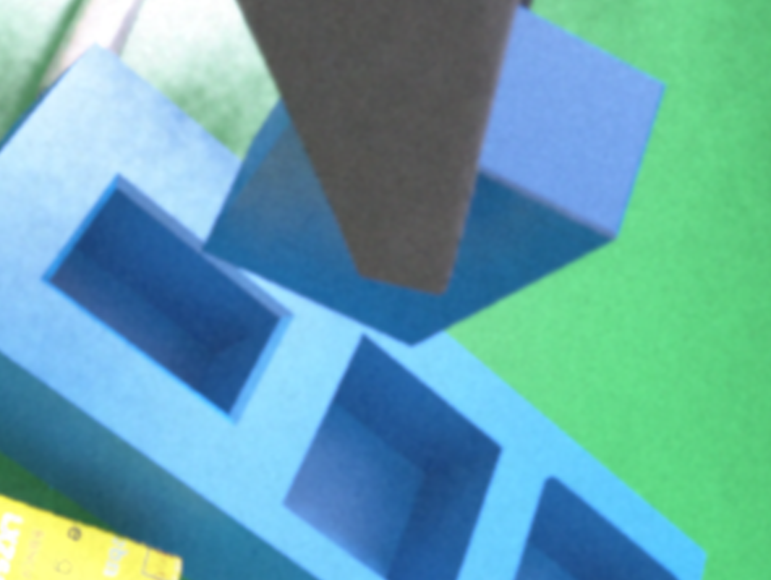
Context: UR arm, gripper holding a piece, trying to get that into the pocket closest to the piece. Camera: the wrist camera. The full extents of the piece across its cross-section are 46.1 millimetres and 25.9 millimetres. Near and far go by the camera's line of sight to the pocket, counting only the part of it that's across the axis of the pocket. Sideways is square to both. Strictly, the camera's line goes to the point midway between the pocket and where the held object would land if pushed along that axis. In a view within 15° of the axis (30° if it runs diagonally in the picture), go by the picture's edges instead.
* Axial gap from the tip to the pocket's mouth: 49.5 mm
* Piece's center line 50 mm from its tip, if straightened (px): x=497, y=145
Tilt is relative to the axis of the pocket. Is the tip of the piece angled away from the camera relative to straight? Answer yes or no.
yes
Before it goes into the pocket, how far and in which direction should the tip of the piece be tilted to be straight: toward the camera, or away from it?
21° toward the camera
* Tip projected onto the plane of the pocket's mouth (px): x=207, y=318
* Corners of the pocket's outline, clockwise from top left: x=120, y=183, x=285, y=315, x=233, y=414, x=51, y=278
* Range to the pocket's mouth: 28.5 cm
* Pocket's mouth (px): x=176, y=298
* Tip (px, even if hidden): x=331, y=243
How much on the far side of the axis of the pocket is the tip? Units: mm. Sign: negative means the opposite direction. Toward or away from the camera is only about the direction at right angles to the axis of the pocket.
+4.1
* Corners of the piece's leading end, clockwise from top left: x=254, y=143, x=449, y=238, x=409, y=344, x=204, y=250
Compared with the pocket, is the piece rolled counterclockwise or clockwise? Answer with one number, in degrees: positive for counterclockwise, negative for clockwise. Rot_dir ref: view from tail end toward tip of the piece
+9
